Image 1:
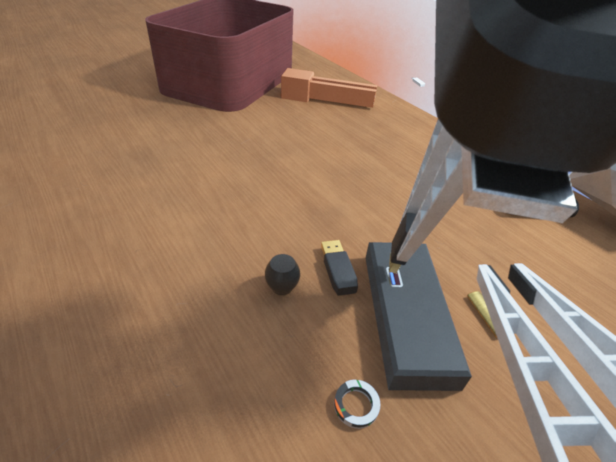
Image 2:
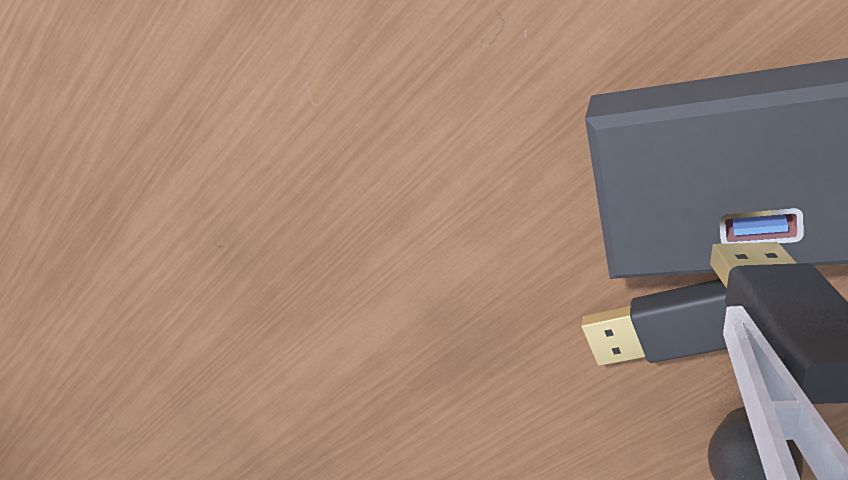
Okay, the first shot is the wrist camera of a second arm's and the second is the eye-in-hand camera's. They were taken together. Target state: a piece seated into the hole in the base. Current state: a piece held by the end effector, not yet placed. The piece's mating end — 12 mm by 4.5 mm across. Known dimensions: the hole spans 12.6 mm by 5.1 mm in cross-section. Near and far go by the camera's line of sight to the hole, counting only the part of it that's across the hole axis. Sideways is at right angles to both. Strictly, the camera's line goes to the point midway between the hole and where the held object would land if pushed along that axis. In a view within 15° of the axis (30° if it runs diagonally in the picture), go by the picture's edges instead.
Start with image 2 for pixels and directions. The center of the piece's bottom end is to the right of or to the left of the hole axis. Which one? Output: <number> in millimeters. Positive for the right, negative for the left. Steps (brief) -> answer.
Tip at x=743, y=252, hole at x=760, y=228
Gap along the axis ≈ 6.8 mm
Pushed straight in, it lands at x=740, y=236
Its miss has a component of 21.5 px to the left
Scale that way ≈ 5.61 px/mm
Offset = 21.5 / 5.61 = 3.8 mm
Answer: -3.8
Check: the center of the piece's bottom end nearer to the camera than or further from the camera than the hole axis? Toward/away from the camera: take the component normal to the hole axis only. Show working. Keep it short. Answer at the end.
Image 2: tip at x=743, y=252, hole at x=760, y=228
Image 1: tip at x=393, y=263, hole at x=394, y=276
Let g be the gap along the axis, d the offset away from image 2's camera, and s the offset to the right in image 2
s ≈ -3.8 mm
In image 2 it looks 4.0 mm out along the axis: 0.47 g + 0.88 d + 0.02 s = 4.0
In image 1 it looks 6.8 mm out along the axis: 0.69 g - 0.34 d - 0.63 s = 6.8
Solving: g = 6.9 mm, d = 1.0 mm
Answer: Further
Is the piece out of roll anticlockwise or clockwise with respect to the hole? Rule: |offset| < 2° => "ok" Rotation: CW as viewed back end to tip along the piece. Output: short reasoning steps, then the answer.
Across its tip, its midline runs from x=710, y=254 to x=775, y=251
Matched to the hole, that would run from x=710, y=259 to x=776, y=246
So it's rolled about 11° clockwise
Answer: Clockwise
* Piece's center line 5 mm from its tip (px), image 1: x=395, y=259
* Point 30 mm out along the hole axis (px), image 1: x=406, y=237
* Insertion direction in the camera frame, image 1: [-0.06, 0.74, 0.67]
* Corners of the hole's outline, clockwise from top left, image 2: x=724, y=219, x=796, y=212, x=797, y=237, x=726, y=242
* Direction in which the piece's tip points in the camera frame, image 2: [0.02, -0.44, 0.90]
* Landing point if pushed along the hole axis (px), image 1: x=390, y=271
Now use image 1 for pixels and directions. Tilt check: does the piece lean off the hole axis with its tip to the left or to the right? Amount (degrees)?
5° left
